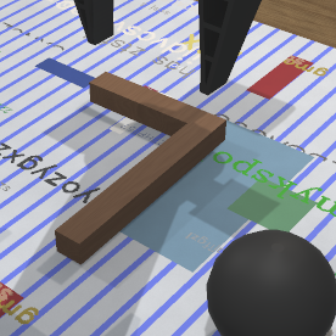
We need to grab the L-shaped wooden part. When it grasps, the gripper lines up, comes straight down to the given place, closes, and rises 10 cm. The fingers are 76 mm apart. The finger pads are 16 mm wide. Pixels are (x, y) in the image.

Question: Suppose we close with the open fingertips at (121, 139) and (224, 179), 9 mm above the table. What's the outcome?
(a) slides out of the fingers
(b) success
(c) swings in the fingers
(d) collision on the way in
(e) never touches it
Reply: b
